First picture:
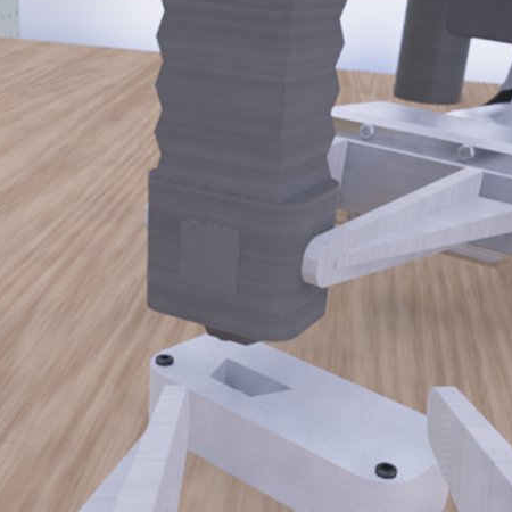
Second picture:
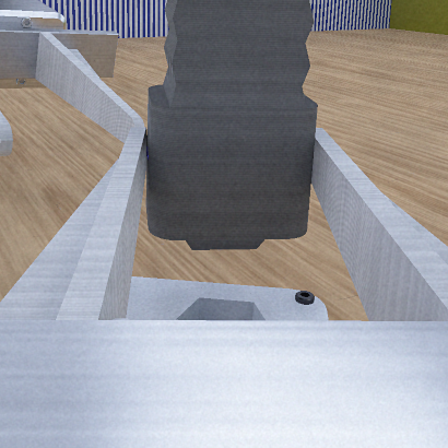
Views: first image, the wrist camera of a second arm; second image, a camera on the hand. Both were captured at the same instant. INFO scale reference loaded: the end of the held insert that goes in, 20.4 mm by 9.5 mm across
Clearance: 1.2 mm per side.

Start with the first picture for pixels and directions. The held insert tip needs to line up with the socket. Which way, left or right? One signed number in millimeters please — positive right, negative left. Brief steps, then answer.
Leading end at (234, 335), socket at (244, 379)
Gap along the axis ≈ 15.7 mm
Pushed straight in, it lands at (230, 390)
Its miss has a component of 12.9 px left
Scale that way ≈ 3.84 px/mm
Offset = 12.9 / 3.84 = 3.4 mm
Final answer: 3.4
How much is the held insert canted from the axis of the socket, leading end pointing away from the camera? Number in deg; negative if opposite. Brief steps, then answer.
If it were straight, the held insert would be seen about 65° from end-on
It's seen about 66° from end-on
Its top leans 66 - 65 = 1° away from the camera, so its leading end points towards the camera
Final answer: -1
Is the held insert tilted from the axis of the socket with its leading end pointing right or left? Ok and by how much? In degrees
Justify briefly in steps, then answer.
Leading end at (234, 335)
50 mm back along its center line: (247, 132)
If it were straight, that would be at (249, 133)
The difference has a component of 2.2 px left
At about 4.46 px/mm, that's 2.2 / 4.46 = 0.5 mm
Its top leans asin(0.5 / 50) = 1° that way, so its leading end points right
Final answer: 1 deg right
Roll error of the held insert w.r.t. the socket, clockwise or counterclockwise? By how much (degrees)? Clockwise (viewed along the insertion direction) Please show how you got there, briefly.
Across its leading end, its midline runs from (206, 327) to (263, 343)
Matched to the socket, that would run from (211, 325) to (259, 345)
So it's rolled about 13° counterclockwise
Final answer: 13 deg counterclockwise
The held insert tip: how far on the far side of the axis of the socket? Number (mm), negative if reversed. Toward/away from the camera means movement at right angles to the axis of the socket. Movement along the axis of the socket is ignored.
-6.5
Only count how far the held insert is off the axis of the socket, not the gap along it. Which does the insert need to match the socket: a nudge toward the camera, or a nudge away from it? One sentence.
It needs a nudge away from the camera.
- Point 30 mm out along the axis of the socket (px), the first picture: (253, 273)
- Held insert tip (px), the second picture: (222, 243)
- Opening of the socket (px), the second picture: (224, 311)
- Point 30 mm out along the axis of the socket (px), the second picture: (228, 202)
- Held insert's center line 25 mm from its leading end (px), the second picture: (226, 152)
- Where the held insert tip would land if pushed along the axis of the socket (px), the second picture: (220, 296)
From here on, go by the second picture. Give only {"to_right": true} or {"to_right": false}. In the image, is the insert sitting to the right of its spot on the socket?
{"to_right": false}
